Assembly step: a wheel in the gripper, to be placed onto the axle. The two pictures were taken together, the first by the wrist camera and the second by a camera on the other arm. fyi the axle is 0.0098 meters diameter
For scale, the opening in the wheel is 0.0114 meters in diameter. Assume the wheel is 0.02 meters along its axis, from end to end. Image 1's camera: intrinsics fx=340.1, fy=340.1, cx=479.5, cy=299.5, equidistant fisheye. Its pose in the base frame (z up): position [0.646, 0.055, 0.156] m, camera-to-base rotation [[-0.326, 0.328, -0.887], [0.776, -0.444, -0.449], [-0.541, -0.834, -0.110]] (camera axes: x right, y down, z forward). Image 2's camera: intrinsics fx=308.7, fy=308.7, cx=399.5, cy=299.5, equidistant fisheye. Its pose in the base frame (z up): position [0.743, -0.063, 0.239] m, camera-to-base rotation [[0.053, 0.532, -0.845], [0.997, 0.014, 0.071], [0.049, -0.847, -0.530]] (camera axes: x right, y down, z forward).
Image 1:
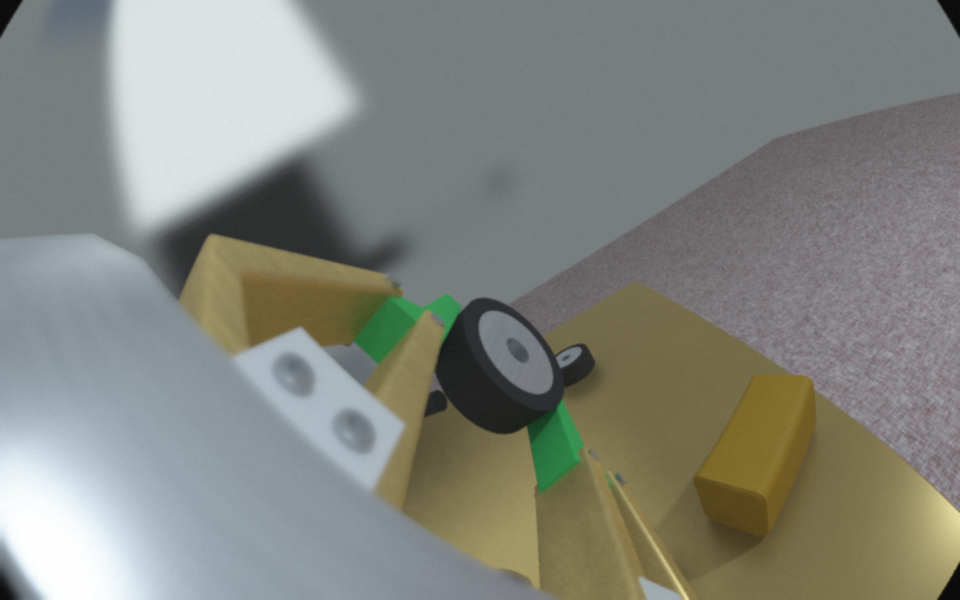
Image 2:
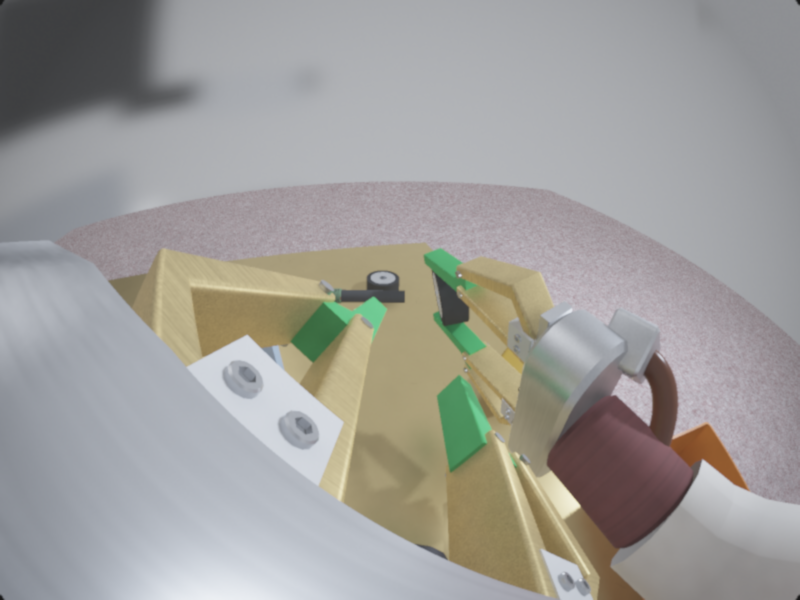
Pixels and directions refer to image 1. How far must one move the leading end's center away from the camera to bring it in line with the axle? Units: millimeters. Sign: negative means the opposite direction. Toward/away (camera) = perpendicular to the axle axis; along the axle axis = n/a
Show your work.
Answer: Image 1: leading end at (484, 377), axle at (440, 400)
Image 2: leading end at (437, 295), axle at (404, 296)
Let g be the gap along the axis, d the offset away from image 1's camera, and s the offset downward in image 1
s ≈ -1.8 mm
In image 1 it looks 19.6 mm out along the axis: 0.76 g + 0.64 d = 19.6
In image 2 it looks 25.9 mm out along the axis: 1.0 g - 0.08 d - 0.02 s = 25.9
Solving: g = 25.9 mm, d = -0.1 mm
Answer: 0.1
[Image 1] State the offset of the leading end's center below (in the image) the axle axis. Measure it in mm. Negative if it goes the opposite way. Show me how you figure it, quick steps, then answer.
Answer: Leading end at (484, 377), axle at (440, 400)
Gap along the axis ≈ 25.9 mm
Pushed straight on, it lands at (438, 396)
Its miss has a component of 4.0 px up in the image
Scale that way ≈ 2.26 px/mm
Offset = 4.0 / 2.26 = 1.8 mm
Answer: -1.8
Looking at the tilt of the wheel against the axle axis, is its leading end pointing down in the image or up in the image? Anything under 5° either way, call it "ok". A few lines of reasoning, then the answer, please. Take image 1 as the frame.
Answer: Leading end at (484, 377)
10 mm back along its center line: (500, 364)
If it were straight, that would be at (504, 369)
The difference has a component of 5.7 px up in the image
At about 2.6 px/mm, that's 5.7 / 2.6 = 2.2 mm
Its rear end leans asin(2.2 / 10) = 13° that way, so its leading end points down in the image
Answer: Down
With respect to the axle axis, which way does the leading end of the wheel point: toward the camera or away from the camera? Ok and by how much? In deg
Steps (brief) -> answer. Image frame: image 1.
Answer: If it were straight, the wheel would be seen about 58° from end-on
It's seen about 54° from end-on
Its rear end leans 58 - 54 = 4° toward the camera, so its leading end points away from the camera
Answer: Away, 4°
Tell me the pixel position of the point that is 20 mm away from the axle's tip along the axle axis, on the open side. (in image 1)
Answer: (475, 386)
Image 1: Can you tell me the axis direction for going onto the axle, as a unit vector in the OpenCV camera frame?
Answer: [-0.78, 0.44, 0.45]
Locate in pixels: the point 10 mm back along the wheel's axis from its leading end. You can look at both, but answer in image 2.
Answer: (449, 292)
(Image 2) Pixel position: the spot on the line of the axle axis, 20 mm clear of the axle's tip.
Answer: (429, 297)
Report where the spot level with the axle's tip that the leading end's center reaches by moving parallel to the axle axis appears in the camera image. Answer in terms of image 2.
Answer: (404, 294)
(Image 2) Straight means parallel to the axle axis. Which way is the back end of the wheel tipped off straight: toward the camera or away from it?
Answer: The back end is tipped toward the camera.
